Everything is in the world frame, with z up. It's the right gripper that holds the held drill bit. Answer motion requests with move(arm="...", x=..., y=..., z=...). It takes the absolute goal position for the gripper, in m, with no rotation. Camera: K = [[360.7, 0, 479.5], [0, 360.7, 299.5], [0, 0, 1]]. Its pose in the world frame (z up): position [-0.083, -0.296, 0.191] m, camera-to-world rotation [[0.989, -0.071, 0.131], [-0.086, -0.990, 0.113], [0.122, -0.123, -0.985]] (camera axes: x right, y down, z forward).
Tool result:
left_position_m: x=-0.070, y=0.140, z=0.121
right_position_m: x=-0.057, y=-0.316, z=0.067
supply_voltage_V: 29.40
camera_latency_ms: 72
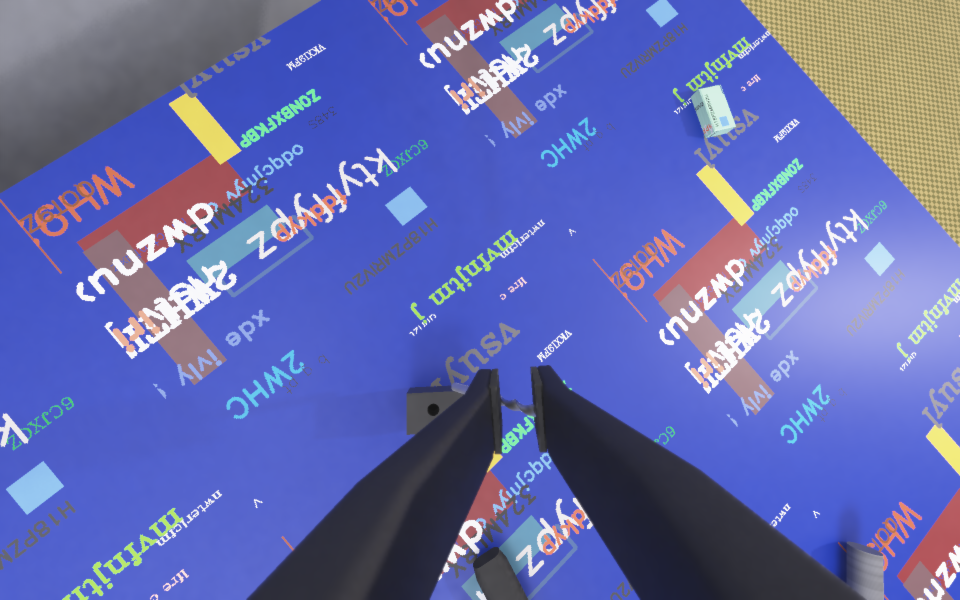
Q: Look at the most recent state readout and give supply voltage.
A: 29.40 V

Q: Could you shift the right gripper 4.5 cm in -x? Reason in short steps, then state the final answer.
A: Now at x=-0.057, y=-0.316, z=0.067
Move by x=-0.045, y=0.000, z=0.000
x: -0.057 - 0.045 = -0.102
y: -0.316 + 0.000 = -0.316
z: 0.067 + 0.000 = 0.067
=> move(arm="right", x=-0.102, y=-0.316, z=0.067)
